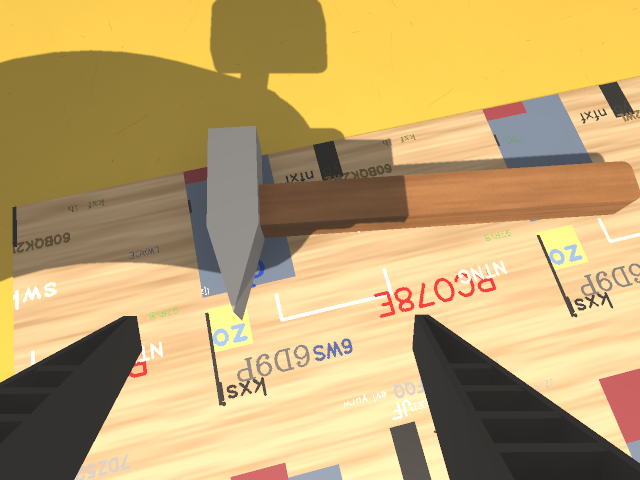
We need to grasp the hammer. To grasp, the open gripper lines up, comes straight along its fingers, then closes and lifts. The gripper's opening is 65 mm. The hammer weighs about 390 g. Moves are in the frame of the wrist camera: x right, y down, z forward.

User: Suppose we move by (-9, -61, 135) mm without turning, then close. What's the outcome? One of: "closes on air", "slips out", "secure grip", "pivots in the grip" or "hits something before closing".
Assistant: hits something before closing

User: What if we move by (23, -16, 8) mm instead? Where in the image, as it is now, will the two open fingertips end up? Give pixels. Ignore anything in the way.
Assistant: (243, 264) and (498, 263)

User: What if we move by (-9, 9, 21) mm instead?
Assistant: (135, 349) and (365, 347)

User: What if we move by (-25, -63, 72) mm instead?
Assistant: (150, 138) and (313, 137)

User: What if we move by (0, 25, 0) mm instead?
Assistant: (139, 437) and (413, 436)

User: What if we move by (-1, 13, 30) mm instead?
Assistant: (176, 355) and (389, 354)

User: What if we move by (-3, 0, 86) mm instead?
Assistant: (212, 291) and (363, 290)

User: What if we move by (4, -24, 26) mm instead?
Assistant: (187, 233) and (408, 232)
